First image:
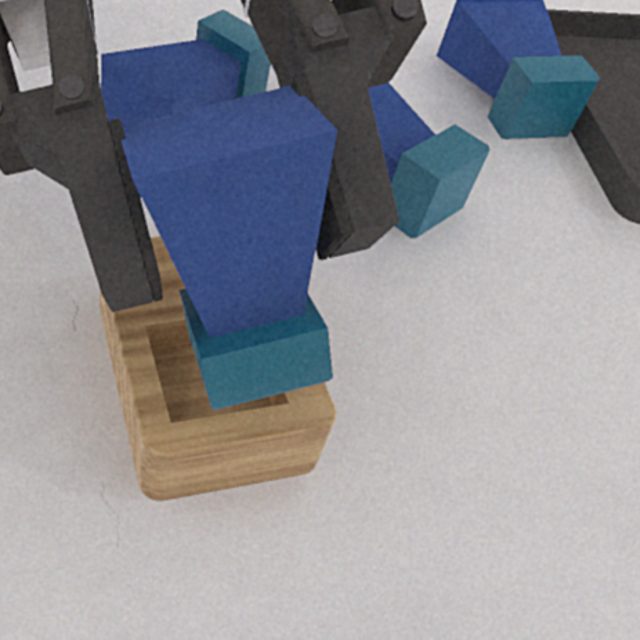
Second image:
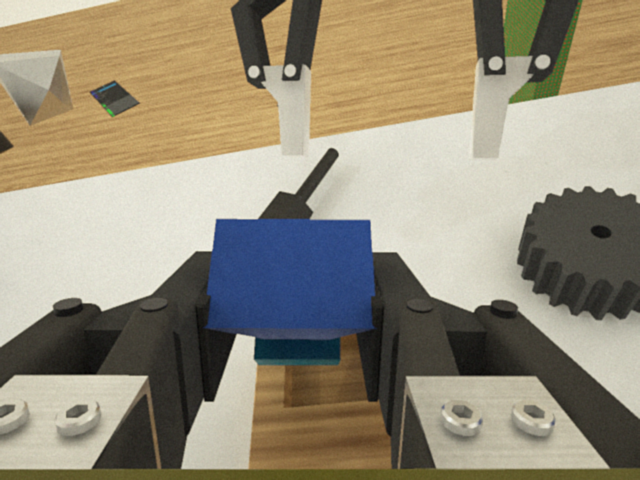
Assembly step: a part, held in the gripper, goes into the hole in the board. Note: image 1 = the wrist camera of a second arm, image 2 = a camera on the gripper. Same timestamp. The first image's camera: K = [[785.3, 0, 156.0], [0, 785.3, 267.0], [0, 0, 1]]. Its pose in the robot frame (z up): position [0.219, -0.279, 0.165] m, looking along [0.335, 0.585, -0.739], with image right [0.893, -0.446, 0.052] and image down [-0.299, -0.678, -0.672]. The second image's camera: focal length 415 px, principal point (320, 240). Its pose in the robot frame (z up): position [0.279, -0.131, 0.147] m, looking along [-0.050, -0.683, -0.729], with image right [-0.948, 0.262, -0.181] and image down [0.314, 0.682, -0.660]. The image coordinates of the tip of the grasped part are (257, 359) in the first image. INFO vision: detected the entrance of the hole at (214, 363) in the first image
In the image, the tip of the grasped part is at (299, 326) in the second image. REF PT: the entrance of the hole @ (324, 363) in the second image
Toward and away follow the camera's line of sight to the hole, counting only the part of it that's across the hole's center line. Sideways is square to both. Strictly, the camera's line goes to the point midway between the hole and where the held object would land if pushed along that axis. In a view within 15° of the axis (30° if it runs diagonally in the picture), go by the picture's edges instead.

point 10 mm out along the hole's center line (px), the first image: (219, 336)
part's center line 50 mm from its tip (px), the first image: (221, 140)
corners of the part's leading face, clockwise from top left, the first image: (192, 340), (294, 315), (329, 381), (214, 409)
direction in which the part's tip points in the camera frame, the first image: [0.19, 0.83, 0.52]
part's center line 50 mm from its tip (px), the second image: (292, 274)
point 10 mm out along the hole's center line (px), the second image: (318, 349)
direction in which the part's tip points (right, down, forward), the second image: [-0.01, 0.41, 0.91]
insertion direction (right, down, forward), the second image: [0.18, 0.66, 0.73]
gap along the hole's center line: 11 mm
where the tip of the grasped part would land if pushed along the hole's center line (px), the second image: (306, 343)
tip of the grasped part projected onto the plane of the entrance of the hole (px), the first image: (249, 389)

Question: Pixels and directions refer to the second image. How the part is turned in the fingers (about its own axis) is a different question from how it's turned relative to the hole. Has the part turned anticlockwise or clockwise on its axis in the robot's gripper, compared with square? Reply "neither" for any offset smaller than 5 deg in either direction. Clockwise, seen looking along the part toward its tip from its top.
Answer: neither

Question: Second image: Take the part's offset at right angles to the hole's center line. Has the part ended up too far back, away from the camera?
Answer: Yes

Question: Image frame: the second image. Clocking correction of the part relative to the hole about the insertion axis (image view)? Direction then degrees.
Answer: CCW 3 deg

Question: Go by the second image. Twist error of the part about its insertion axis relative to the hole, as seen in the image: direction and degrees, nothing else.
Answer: clockwise 3°

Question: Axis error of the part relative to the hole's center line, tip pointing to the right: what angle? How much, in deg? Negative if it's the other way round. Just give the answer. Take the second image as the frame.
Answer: -4

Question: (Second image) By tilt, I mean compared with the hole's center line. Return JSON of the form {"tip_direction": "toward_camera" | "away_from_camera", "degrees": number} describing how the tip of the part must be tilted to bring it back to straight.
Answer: {"tip_direction": "toward_camera", "degrees": 21}

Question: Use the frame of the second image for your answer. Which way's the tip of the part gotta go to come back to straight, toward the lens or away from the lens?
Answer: Toward
